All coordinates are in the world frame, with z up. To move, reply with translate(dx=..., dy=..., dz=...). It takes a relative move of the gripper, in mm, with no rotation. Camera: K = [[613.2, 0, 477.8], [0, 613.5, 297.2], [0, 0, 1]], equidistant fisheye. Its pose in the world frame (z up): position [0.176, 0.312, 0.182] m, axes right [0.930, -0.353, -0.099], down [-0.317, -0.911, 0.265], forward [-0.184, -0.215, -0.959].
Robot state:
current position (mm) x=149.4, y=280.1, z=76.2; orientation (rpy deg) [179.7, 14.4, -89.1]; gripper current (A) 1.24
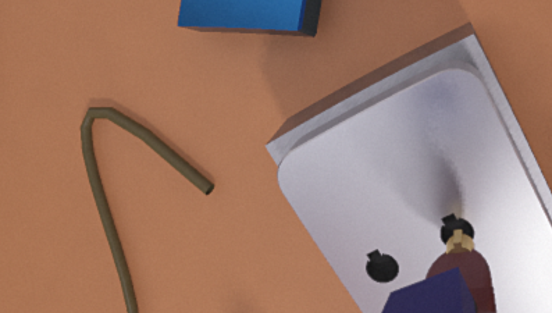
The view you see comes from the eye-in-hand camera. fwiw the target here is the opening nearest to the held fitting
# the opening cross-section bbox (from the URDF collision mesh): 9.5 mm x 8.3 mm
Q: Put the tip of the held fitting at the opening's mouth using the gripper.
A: translate(dx=-0.4, dy=3.0, dz=-3.8)
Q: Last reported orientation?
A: [179.7, 14.4, -89.1]
